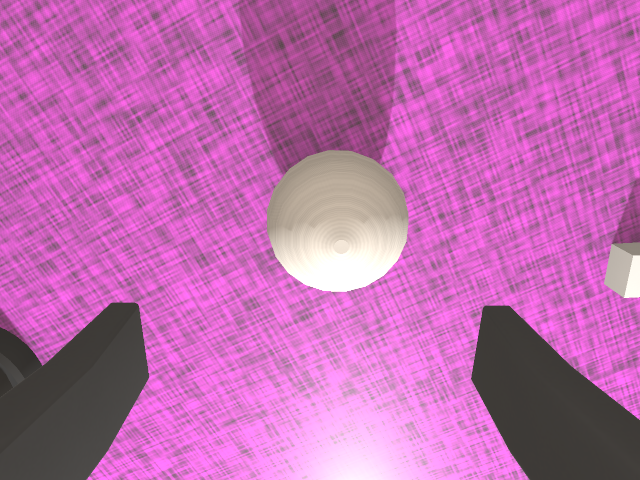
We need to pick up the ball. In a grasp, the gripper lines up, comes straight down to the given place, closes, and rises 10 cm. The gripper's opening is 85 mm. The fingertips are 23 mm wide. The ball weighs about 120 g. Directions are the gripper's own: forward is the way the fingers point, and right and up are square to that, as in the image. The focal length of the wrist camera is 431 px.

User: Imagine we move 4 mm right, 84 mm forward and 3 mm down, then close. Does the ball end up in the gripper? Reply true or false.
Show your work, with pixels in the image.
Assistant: Open fingertips: (224, 241) and (417, 243)
Their height above the table: 68 mm
Way in: clear.
The fingers overlap it by 4 mm from their tips.
They meet a corner or a slope.
That's too steep for friction to hold.
Answer: false
